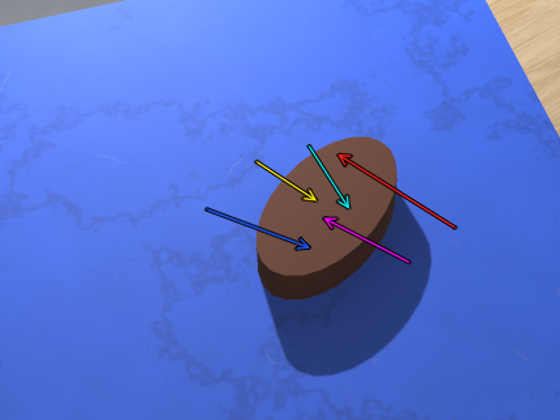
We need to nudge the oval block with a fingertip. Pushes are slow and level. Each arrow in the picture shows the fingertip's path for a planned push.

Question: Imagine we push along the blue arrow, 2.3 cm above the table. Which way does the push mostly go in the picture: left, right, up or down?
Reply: right

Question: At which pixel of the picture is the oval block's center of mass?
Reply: [327, 215]

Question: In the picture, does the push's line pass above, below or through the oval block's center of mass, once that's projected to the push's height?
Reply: Below it

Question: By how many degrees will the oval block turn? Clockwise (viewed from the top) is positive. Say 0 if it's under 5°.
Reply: -30
